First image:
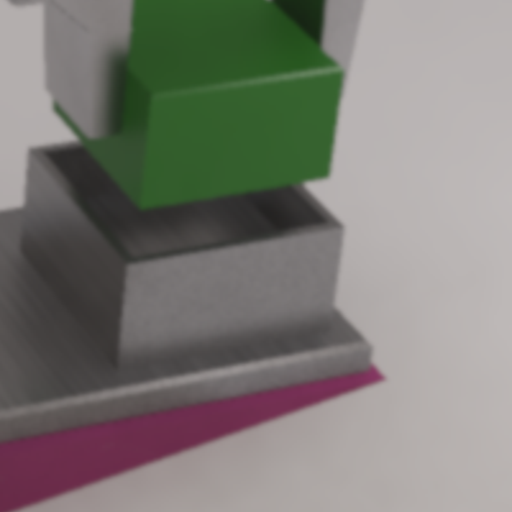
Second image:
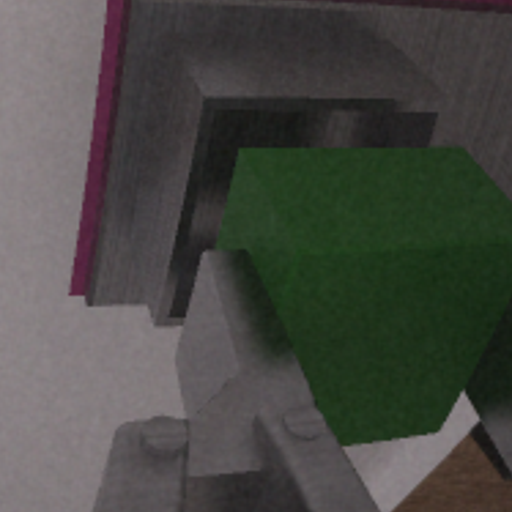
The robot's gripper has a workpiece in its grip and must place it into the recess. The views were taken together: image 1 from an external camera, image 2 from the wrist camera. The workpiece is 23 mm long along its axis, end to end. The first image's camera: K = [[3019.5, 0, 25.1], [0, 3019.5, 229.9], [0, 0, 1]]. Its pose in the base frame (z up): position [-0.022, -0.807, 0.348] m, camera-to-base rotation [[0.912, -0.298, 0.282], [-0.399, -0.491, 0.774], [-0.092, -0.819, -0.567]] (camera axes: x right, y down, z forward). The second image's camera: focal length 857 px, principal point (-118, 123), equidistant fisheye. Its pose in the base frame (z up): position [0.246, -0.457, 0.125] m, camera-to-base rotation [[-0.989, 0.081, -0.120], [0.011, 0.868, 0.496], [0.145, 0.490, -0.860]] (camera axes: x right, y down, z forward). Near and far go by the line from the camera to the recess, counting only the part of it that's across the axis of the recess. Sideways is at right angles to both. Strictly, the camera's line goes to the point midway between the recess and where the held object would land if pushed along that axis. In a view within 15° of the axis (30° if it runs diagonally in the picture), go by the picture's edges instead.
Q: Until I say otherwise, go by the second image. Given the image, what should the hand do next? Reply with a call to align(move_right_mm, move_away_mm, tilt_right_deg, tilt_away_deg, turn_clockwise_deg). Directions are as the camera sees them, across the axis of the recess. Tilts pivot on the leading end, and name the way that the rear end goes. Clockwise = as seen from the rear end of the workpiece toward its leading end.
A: align(0.1, 0.1, 0, 0, 0)
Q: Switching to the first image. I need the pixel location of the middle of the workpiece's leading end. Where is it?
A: (188, 145)
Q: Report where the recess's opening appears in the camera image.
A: (183, 186)
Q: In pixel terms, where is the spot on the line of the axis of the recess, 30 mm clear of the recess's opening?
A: (199, 43)
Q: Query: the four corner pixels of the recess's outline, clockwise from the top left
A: (42, 151), (230, 122), (329, 222), (133, 257)
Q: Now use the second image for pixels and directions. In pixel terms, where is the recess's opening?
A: (304, 219)
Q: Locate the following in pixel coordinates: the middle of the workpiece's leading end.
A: (324, 252)
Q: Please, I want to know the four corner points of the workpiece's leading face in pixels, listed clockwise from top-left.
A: (240, 149), (456, 148), (384, 333), (189, 347)
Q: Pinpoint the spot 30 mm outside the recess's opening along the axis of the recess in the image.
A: (378, 348)
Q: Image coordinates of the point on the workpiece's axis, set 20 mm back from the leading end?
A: (374, 342)
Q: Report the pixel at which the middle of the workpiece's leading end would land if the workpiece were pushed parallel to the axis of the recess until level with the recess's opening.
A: (304, 219)
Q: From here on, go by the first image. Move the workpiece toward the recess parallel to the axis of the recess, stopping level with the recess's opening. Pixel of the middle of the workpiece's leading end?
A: (184, 186)
